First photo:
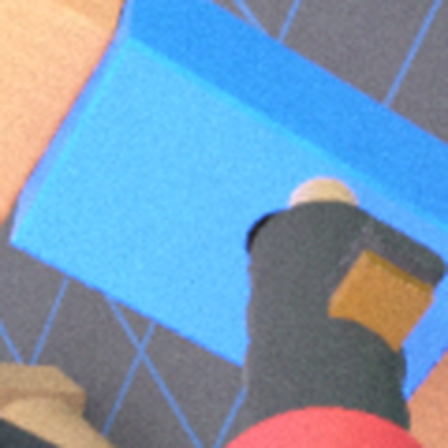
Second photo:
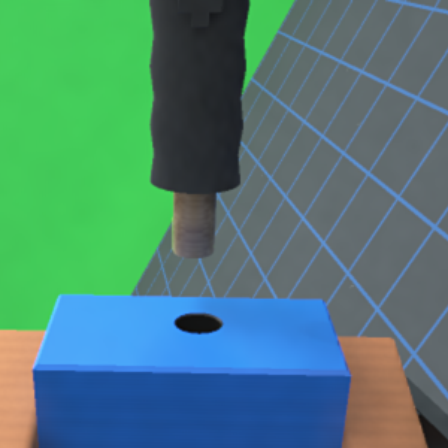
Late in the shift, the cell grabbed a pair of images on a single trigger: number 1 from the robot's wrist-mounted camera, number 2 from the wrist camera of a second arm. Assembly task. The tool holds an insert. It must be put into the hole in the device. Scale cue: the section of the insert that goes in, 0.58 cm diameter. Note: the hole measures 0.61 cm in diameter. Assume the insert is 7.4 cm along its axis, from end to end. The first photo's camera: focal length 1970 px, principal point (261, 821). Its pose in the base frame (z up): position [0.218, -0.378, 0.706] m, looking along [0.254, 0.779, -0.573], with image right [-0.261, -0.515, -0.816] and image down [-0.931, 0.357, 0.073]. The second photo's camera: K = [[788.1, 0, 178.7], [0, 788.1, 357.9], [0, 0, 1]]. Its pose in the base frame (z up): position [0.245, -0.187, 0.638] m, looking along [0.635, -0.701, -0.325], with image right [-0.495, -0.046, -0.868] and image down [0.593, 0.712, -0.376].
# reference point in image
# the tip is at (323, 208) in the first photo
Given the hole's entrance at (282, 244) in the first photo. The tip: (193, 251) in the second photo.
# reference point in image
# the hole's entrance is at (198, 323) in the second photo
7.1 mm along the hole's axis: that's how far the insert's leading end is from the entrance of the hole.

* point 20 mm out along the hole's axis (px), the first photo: (279, 371)
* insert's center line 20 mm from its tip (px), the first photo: (324, 340)
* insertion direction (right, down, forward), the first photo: [0.02, -0.71, 0.71]
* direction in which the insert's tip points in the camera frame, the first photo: [0.02, -0.71, 0.71]
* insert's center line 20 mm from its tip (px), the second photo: (197, 101)
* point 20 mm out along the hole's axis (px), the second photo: (203, 174)
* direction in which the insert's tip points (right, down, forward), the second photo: [-0.01, 0.88, 0.48]
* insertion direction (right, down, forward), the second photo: [-0.01, 0.88, 0.48]
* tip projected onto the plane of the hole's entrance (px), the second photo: (192, 298)
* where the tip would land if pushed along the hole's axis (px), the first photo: (323, 167)
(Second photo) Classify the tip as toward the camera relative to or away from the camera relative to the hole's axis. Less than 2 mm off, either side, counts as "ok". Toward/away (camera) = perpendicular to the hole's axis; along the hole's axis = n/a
away
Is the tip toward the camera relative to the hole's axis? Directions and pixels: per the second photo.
no
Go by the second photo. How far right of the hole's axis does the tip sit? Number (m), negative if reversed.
-0.0010
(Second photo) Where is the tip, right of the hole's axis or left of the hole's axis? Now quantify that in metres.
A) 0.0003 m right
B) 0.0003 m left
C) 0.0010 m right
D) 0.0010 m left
D
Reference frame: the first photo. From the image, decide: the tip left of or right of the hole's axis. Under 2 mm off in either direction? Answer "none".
right
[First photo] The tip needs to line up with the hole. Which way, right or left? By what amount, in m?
left, 0.0034 m
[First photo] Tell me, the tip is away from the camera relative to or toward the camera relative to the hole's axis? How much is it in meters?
toward, 0.0071 m
